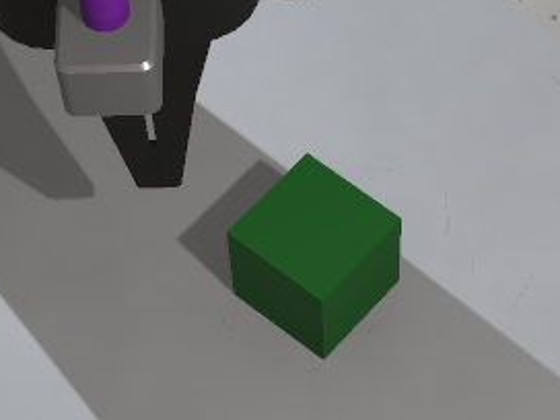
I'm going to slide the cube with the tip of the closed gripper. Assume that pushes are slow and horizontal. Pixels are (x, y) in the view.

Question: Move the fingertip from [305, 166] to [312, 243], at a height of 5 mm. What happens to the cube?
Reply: It slides along with almost no turn.
